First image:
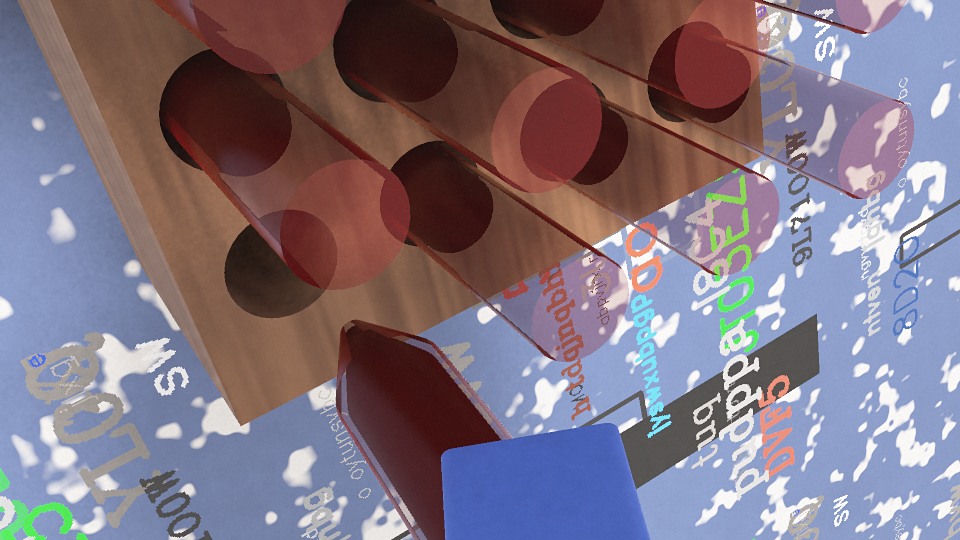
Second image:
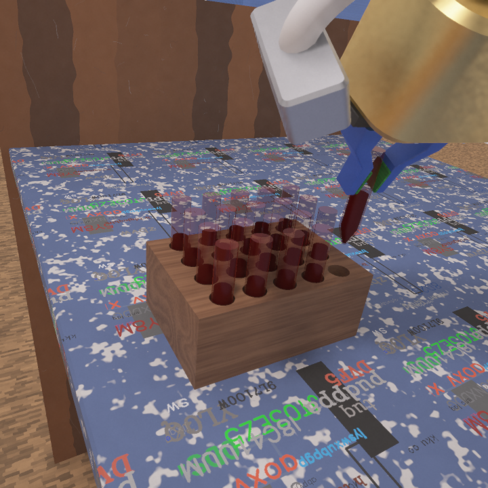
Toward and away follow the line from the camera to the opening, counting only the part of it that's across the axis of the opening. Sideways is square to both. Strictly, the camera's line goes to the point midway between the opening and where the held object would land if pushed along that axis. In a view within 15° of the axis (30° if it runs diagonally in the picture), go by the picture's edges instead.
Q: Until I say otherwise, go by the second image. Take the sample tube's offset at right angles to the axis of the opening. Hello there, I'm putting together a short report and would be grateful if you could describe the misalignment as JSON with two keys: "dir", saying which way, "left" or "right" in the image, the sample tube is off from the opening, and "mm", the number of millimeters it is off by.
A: {"dir": "left", "mm": 1.0}
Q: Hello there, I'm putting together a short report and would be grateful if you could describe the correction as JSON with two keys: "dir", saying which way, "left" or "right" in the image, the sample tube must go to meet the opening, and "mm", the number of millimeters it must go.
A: {"dir": "right", "mm": 1.0}
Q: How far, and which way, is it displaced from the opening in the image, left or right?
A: 1.0 mm left
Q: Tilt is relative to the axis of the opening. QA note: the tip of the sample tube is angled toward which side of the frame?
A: Left
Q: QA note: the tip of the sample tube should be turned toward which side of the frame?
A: Right
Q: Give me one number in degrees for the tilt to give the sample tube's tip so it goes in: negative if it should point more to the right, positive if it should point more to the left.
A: -4°
